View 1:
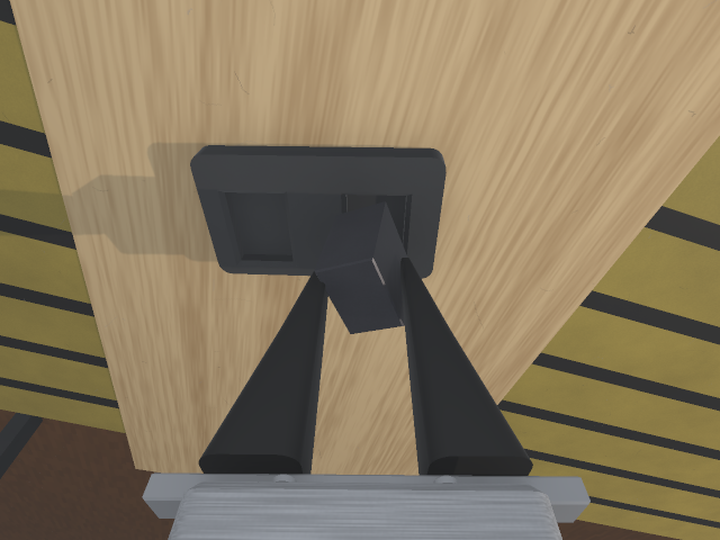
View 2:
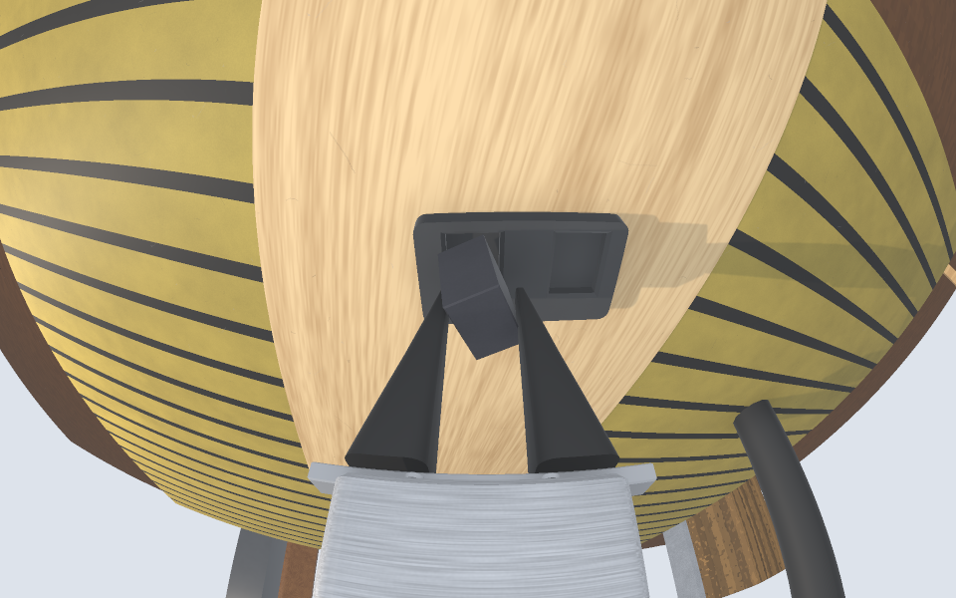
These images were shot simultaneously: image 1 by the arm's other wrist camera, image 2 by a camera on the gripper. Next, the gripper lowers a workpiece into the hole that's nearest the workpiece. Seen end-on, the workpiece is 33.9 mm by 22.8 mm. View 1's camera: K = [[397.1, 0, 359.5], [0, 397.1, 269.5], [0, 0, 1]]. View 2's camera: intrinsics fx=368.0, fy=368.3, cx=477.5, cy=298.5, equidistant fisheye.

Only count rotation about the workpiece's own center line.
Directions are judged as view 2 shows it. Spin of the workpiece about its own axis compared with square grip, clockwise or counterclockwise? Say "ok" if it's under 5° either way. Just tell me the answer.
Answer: counterclockwise
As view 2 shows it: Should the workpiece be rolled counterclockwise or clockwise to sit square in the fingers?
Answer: clockwise
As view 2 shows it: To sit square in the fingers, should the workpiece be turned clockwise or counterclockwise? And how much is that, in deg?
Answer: clockwise, 21.6°
